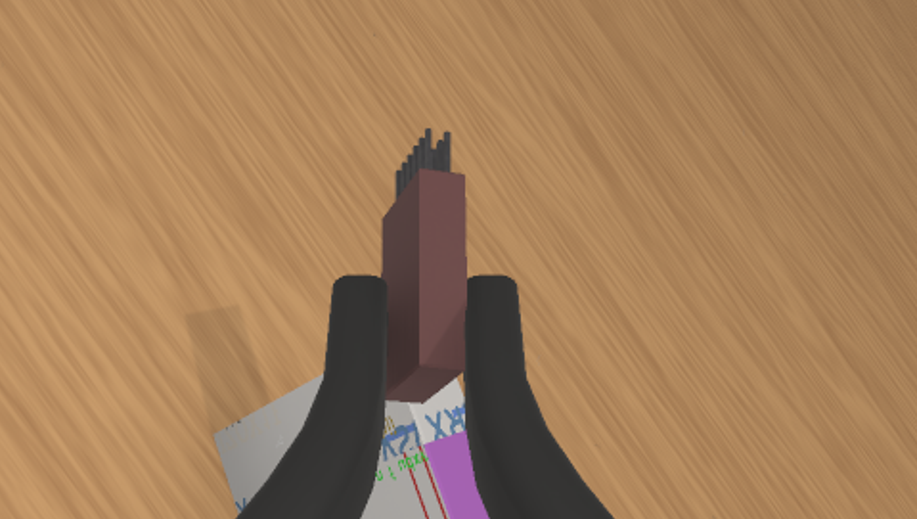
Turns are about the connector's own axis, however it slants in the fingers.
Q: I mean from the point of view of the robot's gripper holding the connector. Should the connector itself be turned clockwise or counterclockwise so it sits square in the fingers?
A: counterclockwise
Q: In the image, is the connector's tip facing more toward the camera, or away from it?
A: away
